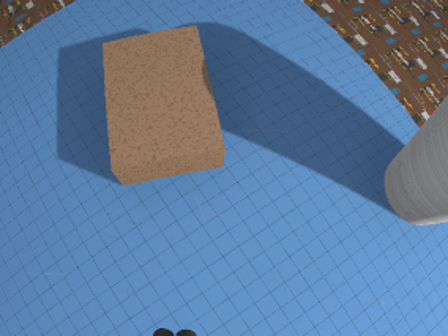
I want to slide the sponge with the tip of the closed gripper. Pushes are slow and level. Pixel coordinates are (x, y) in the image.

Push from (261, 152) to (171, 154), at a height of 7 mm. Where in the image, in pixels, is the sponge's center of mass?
(159, 99)

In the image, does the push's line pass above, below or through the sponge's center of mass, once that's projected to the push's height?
Below it

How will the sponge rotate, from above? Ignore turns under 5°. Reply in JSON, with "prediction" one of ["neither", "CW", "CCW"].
{"prediction": "CW"}
